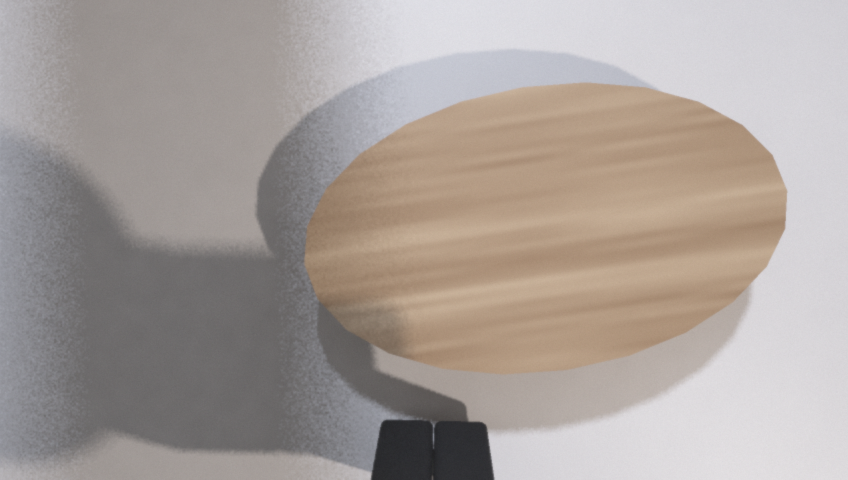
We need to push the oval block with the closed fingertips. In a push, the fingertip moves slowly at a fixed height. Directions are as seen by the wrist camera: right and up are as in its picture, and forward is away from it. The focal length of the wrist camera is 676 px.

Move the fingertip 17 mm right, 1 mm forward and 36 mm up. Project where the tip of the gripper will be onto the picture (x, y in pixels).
(499, 307)

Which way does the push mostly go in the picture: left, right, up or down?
up

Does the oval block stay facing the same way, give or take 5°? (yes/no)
yes
